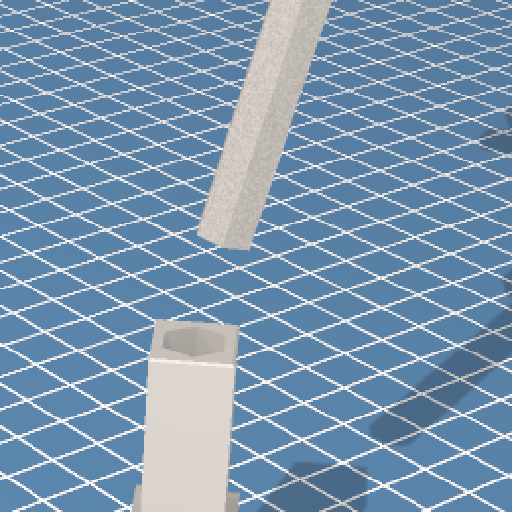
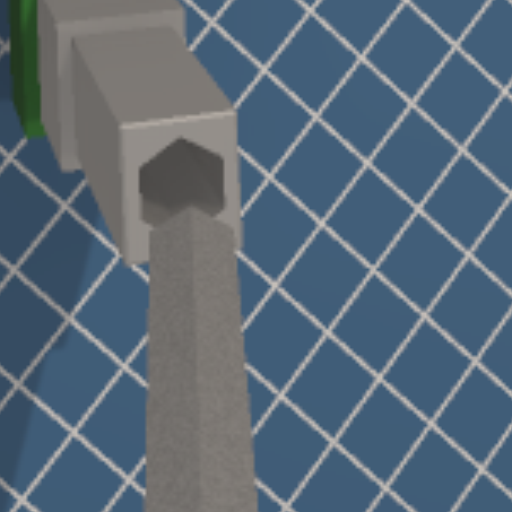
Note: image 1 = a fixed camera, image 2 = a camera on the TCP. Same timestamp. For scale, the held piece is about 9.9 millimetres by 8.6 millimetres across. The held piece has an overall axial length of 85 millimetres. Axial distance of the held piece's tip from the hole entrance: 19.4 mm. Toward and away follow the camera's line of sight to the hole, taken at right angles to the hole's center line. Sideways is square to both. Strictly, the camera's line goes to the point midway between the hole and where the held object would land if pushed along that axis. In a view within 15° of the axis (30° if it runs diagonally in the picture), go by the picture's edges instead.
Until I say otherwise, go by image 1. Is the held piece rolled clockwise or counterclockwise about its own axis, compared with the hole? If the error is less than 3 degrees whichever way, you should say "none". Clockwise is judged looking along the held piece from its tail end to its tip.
none
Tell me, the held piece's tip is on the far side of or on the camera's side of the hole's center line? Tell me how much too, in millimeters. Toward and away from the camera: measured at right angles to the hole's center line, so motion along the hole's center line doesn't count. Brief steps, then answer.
Image 1: tip at (223, 237), hole at (194, 341)
Image 2: tip at (192, 254), hole at (182, 188)
Let g be the gap along the axis, d the offset away from image 1's camera, and s the offset to the right in image 1
s ≈ 3.6 mm
In image 1 it looks 16.6 mm out along the axis: 0.9 g + 0.44 d = 16.6
In image 2 it looks 5.5 mm out along the axis: 0.43 g + 0.81 d - 0.4 s = 5.5
Solving: g = 19.3 mm, d = -1.7 mm
Answer: camera's side, 1.7 mm
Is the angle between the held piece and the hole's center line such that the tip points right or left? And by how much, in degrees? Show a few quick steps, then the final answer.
Tip at (223, 237)
30 mm back along its center line: (281, 60)
If it were straight, that would be at (235, 57)
The difference has a component of 46.0 px right
At about 6.56 px/mm, that's 46.0 / 6.56 = 7.0 mm
Its tail end leans asin(7.0 / 30) = 13° that way, so its tip points left
Answer: left, 13 degrees
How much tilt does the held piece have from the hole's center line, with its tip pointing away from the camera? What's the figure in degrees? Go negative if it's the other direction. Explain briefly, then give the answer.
If it were straight, the held piece would be seen about 66° from end-on
It's seen about 72° from end-on
Its tail end leans 72 - 66 = 6° away from the camera, so its tip points towards the camera
Answer: -6
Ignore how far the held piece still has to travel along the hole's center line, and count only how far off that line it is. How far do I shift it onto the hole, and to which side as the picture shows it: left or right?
3.6 mm to the left
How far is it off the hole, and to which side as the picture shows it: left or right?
3.6 mm to the right
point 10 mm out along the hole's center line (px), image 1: (198, 285)
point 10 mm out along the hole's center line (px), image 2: (204, 226)
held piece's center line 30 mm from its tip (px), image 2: (199, 462)
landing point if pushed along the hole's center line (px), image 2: (150, 177)
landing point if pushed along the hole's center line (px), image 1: (216, 347)
